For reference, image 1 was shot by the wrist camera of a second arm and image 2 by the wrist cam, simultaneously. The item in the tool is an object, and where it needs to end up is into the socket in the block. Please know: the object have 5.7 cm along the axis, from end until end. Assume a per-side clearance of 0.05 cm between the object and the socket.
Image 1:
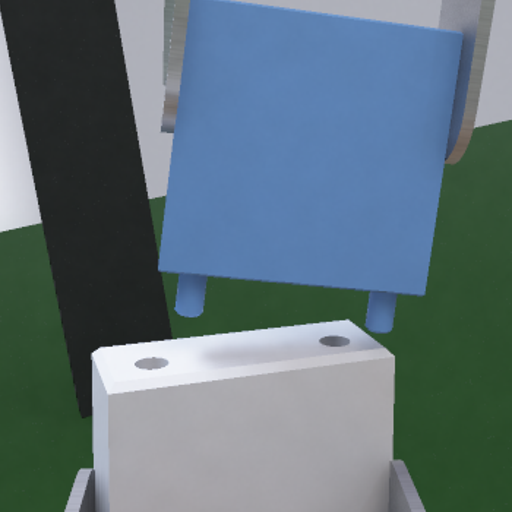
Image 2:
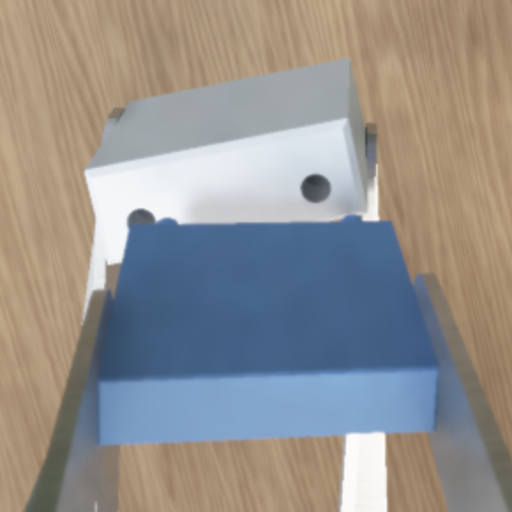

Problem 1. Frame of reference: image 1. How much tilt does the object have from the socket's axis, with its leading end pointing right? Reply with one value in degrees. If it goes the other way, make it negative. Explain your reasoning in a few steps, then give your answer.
Leading end at (284, 322)
50 mm back along its center line: (320, 54)
If it were straight, that would be at (287, 51)
The difference has a component of 32.9 px right
At about 5.56 px/mm, that's 32.9 / 5.56 = 5.9 mm
Its rear end leans asin(5.9 / 50) = 7° that way, so its leading end points left
Answer: -7

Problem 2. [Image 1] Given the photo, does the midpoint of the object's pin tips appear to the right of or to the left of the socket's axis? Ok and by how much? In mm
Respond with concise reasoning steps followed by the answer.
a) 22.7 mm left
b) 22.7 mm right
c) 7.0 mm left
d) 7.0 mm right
Leading end at (284, 322), socket at (246, 351)
Gap along the axis ≈ 6.0 mm
Pushed straight in, it lands at (284, 353)
Its miss has a component of 37.7 px right
Scale that way ≈ 5.36 px/mm
Offset = 37.7 / 5.36 = 7.0 mm
Answer: d

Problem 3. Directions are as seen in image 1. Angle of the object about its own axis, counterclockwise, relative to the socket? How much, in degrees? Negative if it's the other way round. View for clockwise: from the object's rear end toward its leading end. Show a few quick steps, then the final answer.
Across its leading end, its midline runs from (175, 312) to (390, 331)
Matched to the socket, that would run from (177, 321) to (382, 322)
So it's rolled about 14° clockwise
Answer: -14

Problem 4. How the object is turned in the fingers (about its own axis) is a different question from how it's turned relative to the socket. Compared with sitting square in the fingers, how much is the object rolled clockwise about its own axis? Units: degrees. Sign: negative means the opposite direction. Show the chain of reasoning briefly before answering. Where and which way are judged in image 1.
Across its leading end, its midline runs from (175, 312) to (390, 331)
Square in the fingers, that would run from (175, 313) to (390, 330)
So it's rolled about 2° clockwise
Answer: 2

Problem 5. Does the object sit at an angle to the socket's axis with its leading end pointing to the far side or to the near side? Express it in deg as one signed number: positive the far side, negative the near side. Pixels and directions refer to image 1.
0

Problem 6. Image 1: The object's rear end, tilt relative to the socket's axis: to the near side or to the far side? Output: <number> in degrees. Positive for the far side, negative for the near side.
0
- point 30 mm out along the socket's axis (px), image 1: (247, 193)
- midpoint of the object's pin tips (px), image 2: (260, 226)
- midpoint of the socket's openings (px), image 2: (228, 205)
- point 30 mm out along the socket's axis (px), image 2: (207, 279)
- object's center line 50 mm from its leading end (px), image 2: (269, 377)
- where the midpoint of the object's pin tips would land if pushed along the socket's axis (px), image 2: (263, 213)
